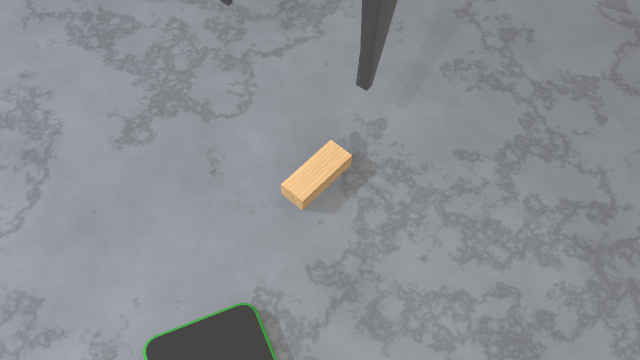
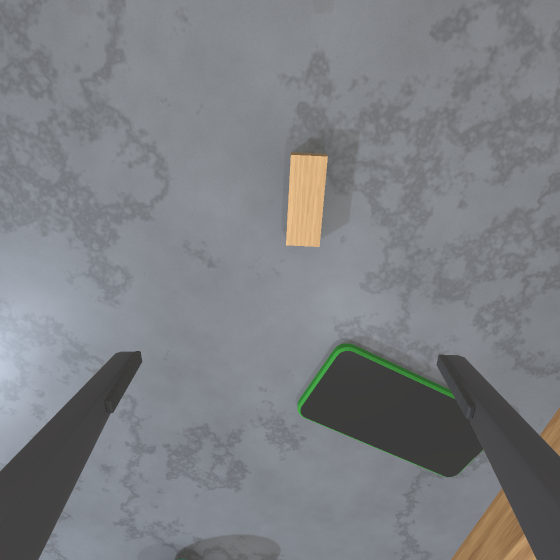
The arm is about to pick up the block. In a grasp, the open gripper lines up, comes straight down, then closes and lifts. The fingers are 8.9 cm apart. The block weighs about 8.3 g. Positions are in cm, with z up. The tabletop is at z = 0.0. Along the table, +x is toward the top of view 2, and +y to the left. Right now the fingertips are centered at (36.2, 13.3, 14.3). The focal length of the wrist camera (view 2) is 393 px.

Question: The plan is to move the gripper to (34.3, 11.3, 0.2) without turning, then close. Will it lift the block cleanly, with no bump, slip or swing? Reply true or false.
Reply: false

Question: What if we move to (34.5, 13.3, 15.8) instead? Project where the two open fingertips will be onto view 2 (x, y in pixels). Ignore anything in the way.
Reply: (132, 435) and (444, 440)

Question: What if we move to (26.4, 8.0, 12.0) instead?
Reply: (306, 505) and (503, 509)

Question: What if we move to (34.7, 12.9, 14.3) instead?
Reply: (160, 395) and (441, 398)

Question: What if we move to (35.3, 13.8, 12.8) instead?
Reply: (148, 351) and (405, 354)
